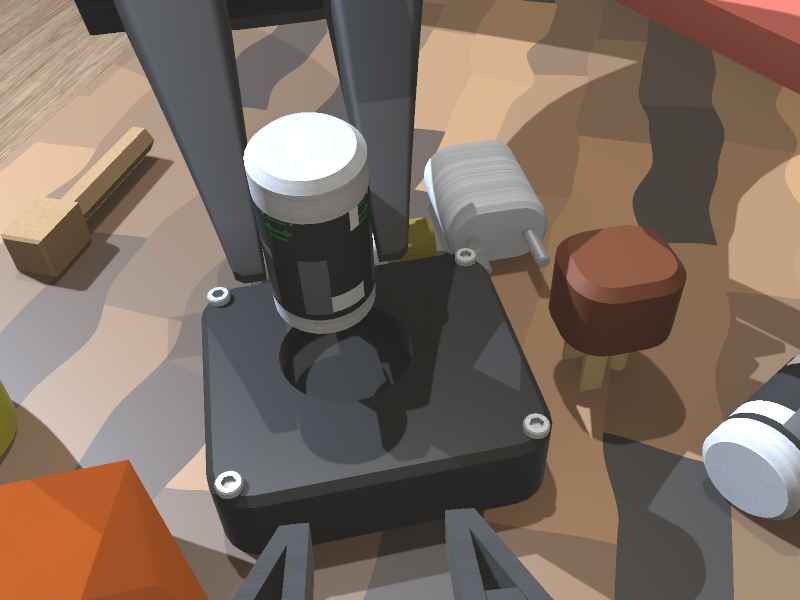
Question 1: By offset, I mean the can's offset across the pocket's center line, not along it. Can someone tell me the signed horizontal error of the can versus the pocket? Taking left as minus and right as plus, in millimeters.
-3.4 mm
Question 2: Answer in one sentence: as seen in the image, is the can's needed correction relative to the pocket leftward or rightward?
Its needed correction is rightward.
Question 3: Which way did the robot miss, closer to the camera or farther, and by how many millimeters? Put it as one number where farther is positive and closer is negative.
+2.6 mm
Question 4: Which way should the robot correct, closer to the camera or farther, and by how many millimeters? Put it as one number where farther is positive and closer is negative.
-2.6 mm
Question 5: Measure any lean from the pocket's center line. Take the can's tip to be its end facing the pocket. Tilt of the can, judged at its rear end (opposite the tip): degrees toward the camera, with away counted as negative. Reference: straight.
8.3°
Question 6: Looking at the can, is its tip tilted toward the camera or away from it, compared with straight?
away
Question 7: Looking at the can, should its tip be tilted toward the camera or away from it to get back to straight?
toward
